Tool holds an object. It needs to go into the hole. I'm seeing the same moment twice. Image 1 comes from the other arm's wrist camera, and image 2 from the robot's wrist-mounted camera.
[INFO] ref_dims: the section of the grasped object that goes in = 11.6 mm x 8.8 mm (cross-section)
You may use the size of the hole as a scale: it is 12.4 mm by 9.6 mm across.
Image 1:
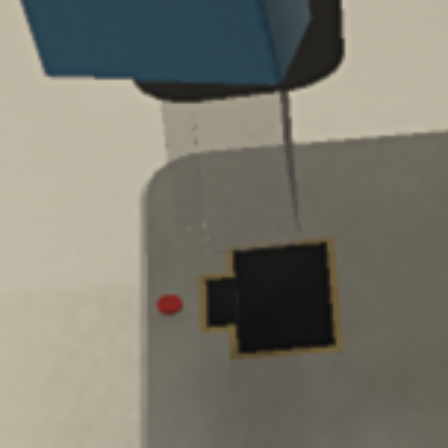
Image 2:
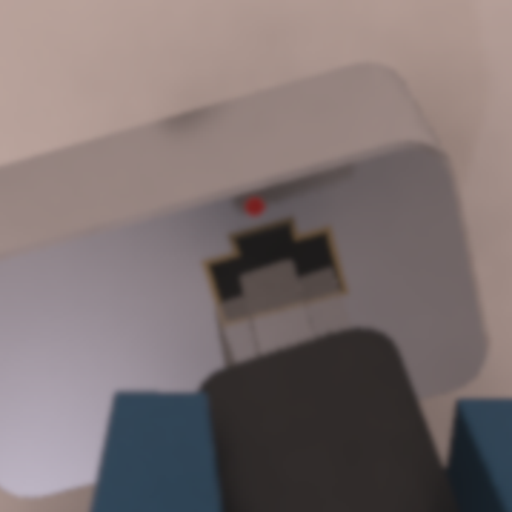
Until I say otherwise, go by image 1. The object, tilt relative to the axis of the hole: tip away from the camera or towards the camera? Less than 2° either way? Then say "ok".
ok
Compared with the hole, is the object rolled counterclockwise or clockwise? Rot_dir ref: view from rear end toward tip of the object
counterclockwise
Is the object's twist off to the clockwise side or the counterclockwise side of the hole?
counterclockwise
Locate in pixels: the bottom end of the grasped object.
(247, 201)
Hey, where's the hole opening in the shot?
(283, 297)
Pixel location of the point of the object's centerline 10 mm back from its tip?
(237, 88)
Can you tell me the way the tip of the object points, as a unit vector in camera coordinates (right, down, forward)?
[0.10, 0.67, 0.74]
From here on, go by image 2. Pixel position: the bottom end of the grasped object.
(282, 312)
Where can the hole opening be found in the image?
(275, 277)
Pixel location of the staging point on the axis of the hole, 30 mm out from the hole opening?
(326, 470)
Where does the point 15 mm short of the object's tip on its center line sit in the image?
(307, 410)
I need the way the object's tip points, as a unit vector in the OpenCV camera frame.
[-0.02, -0.47, 0.88]
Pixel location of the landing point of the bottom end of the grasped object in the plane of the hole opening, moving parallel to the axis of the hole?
(269, 261)
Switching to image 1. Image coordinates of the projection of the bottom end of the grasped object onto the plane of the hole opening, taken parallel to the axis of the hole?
(256, 301)
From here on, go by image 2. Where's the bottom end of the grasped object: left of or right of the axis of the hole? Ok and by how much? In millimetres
0.2 mm left
